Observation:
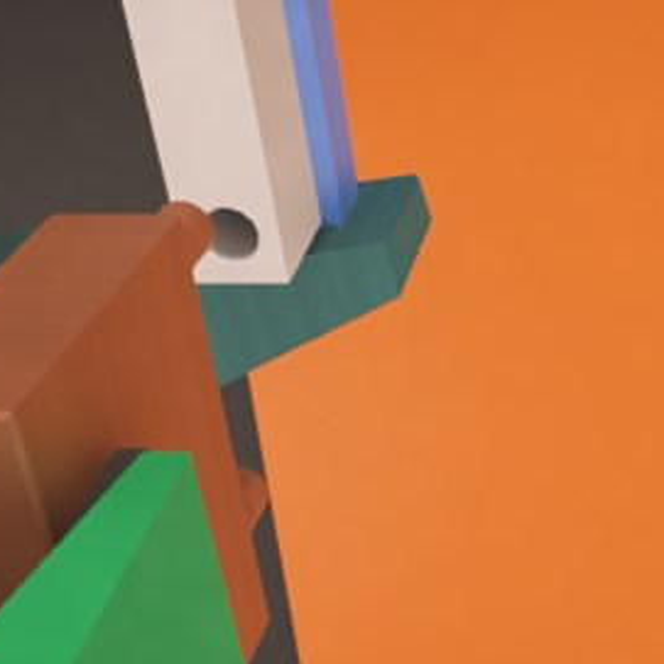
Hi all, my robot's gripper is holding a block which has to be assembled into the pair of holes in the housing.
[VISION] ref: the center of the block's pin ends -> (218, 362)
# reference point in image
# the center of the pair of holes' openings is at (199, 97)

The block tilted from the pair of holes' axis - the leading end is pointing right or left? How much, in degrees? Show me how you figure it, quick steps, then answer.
Leading end at (218, 362)
10 mm back along its center line: (179, 419)
If it were straight, that would be at (183, 423)
The difference has a component of 3.1 px left
At about 12.77 px/mm, that's 3.1 / 12.77 = 0.2 mm
Its rear end leans asin(0.2 / 10) = 1° that way, so its leading end points right
Final answer: Right, 1°
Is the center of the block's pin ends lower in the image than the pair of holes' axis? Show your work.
Leading end at (218, 362), pair of holes at (199, 97)
Gap along the axis ≈ 9.1 mm
Pushed straight in, it lands at (246, 312)
Its miss has a component of 219.0 px down in the image
Scale that way ≈ 11.51 px/mm
Offset = 219.0 / 11.51 = 19.0 mm
Final answer: Yes
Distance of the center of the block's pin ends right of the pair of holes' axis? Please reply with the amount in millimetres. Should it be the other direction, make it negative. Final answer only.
0.0
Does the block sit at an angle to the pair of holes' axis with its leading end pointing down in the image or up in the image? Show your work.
Leading end at (218, 362)
10 mm back along its center line: (179, 419)
If it were straight, that would be at (183, 423)
The difference has a component of 4.1 px up in the image
At about 11.42 px/mm, that's 4.1 / 11.42 = 0.4 mm
Its rear end leans asin(0.4 / 10) = 2° that way, so its leading end points down in the image
Final answer: Down
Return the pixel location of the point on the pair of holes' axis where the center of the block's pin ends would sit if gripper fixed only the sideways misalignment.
(165, 139)
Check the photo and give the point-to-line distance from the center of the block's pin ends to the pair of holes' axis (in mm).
19.0 mm
